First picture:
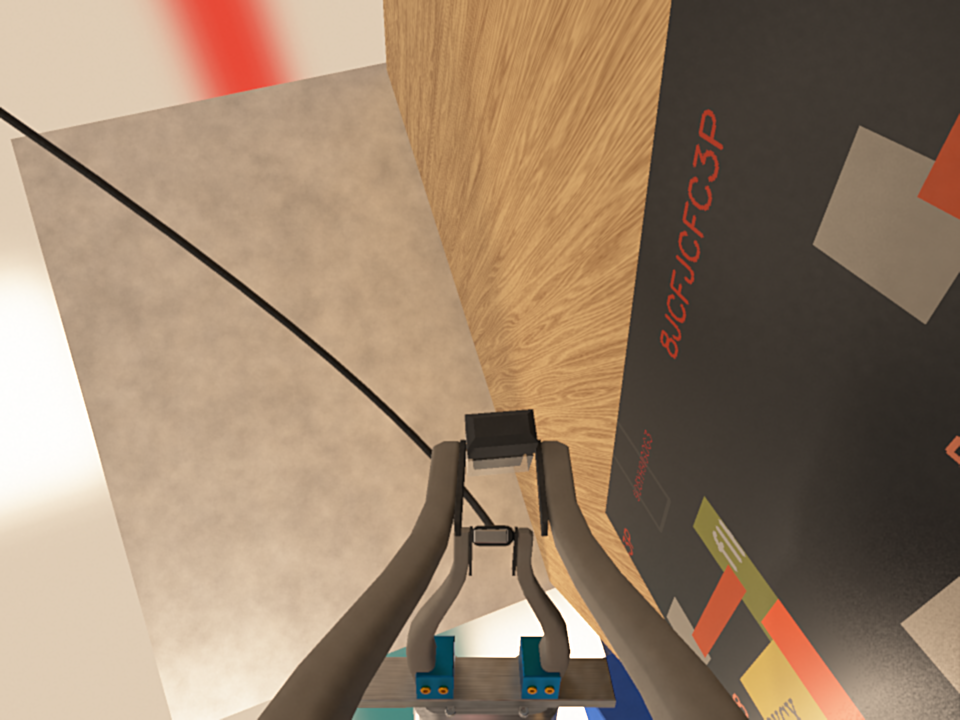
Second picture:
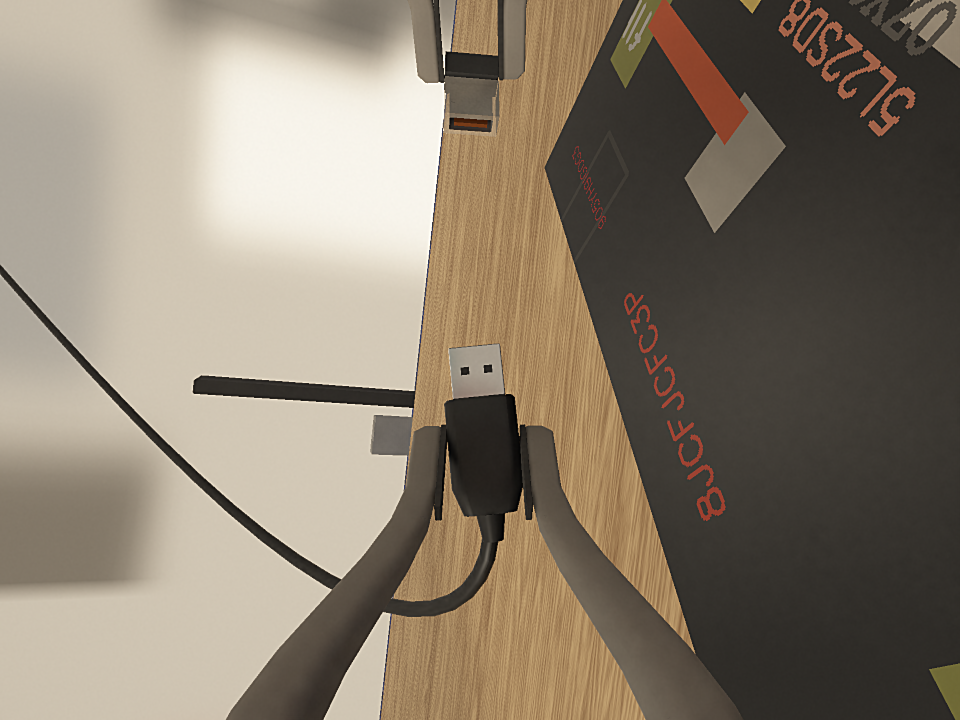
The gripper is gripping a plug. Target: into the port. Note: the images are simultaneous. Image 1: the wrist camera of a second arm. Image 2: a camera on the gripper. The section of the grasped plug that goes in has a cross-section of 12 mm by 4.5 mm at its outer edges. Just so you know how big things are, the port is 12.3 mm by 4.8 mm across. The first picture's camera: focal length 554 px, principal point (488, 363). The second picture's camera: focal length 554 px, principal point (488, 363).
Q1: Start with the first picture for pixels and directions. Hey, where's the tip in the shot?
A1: (490, 536)
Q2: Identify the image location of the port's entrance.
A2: (496, 458)
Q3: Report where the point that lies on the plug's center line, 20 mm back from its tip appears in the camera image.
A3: (493, 535)
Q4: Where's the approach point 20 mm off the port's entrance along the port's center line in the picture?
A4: (493, 479)
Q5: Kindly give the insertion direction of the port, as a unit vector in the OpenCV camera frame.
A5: [0.03, -0.46, -0.89]
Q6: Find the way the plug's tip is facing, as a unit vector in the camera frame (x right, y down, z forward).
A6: [-0.06, -0.29, -0.96]
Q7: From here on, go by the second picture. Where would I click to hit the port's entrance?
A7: (470, 124)
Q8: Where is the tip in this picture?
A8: (474, 347)
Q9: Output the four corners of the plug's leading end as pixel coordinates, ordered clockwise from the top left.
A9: (448, 347), (500, 342), (499, 346), (449, 351)
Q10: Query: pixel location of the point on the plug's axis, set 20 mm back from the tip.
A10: (482, 432)
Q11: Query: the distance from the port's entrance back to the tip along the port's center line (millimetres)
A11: 70.6
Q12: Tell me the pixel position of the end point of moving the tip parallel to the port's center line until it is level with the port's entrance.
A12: (474, 106)
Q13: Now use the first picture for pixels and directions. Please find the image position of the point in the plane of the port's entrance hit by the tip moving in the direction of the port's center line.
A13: (500, 486)
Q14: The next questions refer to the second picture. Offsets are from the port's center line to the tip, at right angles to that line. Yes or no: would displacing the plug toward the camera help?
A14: No
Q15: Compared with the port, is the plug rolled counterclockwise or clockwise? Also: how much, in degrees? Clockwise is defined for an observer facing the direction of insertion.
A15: 6° counterclockwise
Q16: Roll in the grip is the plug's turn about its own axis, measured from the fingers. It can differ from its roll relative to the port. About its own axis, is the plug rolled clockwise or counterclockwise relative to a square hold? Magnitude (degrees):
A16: 1° clockwise
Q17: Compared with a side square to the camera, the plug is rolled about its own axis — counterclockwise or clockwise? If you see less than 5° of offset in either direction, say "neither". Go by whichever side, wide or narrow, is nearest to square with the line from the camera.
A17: neither
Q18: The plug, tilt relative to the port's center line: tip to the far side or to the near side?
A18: Near side
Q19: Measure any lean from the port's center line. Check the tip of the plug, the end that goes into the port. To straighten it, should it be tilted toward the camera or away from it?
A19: Away from it
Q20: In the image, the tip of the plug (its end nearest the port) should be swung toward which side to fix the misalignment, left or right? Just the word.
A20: right
